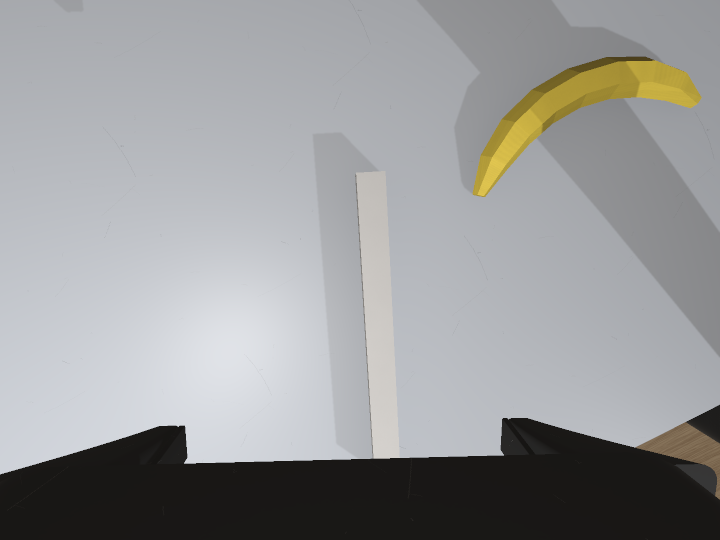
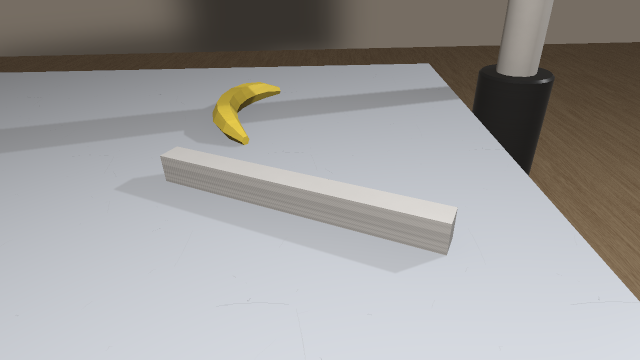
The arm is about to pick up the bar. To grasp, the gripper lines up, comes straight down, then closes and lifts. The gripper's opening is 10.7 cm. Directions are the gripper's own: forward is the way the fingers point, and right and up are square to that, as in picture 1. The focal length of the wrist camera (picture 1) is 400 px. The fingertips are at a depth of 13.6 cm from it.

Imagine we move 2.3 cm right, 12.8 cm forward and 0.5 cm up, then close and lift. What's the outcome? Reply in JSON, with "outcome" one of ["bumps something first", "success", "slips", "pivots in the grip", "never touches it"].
{"outcome": "never touches it"}
